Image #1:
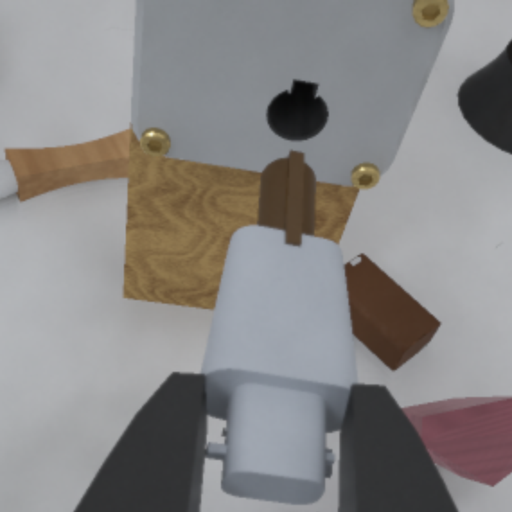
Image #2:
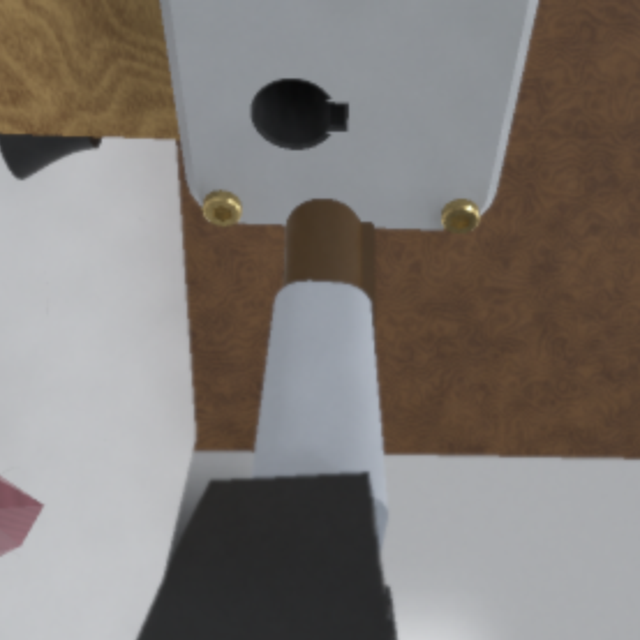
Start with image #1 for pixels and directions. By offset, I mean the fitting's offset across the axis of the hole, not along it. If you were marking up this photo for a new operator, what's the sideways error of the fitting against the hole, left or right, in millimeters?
Left, 1.7 mm
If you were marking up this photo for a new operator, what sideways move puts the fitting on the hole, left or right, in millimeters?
Right, 1.7 mm
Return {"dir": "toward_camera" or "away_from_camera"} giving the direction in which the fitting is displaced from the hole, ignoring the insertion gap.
{"dir": "toward_camera"}
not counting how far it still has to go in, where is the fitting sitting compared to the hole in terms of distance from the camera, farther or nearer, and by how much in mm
nearer, 5.0 mm
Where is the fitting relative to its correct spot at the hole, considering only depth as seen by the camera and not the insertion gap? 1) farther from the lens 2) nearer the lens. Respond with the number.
2
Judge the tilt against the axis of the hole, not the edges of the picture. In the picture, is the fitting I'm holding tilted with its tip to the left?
No
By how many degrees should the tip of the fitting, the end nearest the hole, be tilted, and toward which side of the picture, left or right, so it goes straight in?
2° to the left
